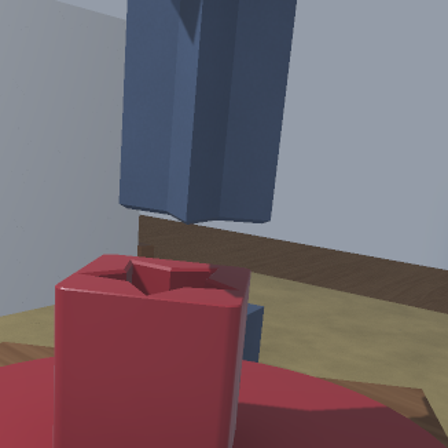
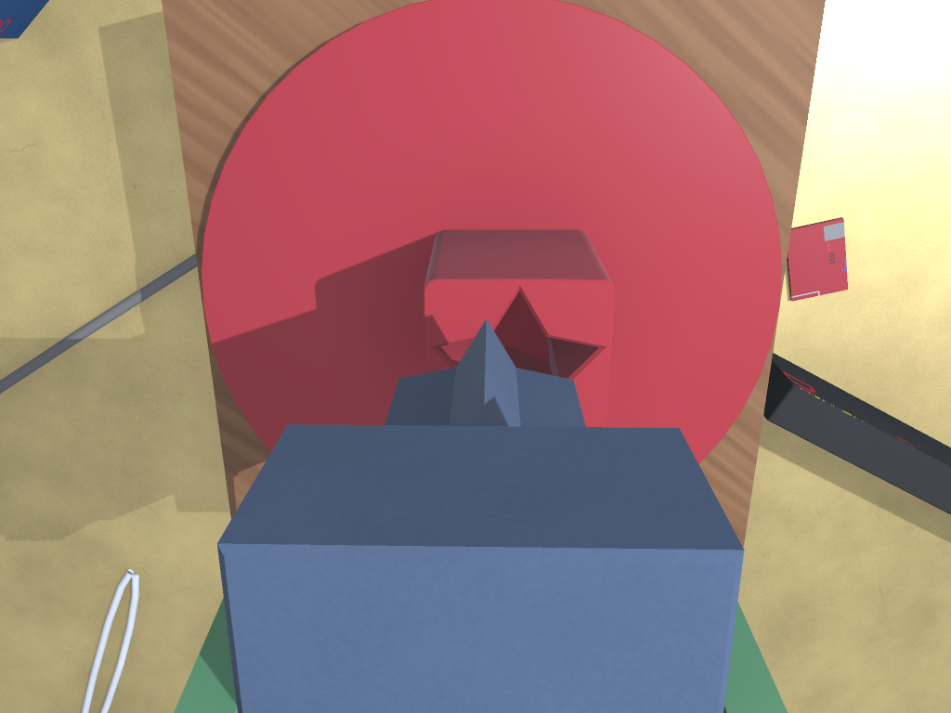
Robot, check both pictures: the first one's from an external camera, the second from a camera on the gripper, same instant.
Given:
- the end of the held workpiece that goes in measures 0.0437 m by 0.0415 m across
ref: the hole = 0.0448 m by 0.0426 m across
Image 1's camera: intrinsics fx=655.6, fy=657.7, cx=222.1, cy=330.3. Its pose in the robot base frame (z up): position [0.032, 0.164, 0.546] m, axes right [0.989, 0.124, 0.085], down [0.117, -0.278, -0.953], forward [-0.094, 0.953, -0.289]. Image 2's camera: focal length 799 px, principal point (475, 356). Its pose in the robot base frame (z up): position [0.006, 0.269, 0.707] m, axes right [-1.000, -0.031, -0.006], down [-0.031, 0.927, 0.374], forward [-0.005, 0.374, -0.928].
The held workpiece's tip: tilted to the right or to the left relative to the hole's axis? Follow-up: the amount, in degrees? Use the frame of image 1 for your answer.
left, 0.4°
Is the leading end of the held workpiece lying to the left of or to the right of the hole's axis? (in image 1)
right
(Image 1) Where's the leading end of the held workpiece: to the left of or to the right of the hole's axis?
right
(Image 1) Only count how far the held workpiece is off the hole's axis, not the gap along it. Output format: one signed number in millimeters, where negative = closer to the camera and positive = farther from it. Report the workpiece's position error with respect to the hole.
-1.5
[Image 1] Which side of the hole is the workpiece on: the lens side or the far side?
the lens side
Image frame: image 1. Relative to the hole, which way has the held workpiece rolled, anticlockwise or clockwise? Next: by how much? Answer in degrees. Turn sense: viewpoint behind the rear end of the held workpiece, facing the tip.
0.0°
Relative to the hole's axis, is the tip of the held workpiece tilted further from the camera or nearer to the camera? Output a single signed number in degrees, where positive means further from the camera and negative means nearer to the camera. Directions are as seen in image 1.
2.8
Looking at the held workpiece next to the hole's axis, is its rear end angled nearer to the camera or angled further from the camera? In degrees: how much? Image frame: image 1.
nearer, 2.8°
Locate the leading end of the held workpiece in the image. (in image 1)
(197, 212)
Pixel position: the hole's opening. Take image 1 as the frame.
(163, 276)
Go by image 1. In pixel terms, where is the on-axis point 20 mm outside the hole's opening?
(167, 210)
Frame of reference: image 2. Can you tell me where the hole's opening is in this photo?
(517, 373)
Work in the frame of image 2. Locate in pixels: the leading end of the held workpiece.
(485, 403)
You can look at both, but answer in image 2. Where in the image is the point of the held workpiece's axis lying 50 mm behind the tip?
(483, 501)
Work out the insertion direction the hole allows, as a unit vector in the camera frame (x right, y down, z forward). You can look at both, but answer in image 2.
[0.01, -0.37, 0.93]
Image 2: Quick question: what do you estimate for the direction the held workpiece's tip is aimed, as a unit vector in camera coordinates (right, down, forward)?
[0.02, -0.33, 0.94]
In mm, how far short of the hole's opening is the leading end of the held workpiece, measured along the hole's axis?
20.2 mm
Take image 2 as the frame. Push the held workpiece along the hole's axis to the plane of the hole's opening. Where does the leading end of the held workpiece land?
(485, 372)
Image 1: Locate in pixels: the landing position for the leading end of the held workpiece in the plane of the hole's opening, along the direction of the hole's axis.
(192, 279)
